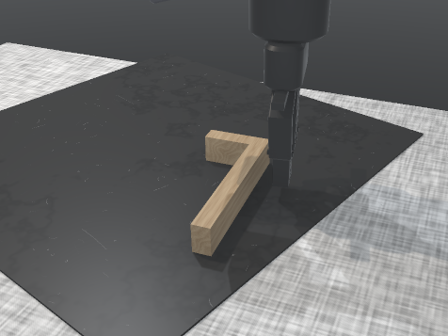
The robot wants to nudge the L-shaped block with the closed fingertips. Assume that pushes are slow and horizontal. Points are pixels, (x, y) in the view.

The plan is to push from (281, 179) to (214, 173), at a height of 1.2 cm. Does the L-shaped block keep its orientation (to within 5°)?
No
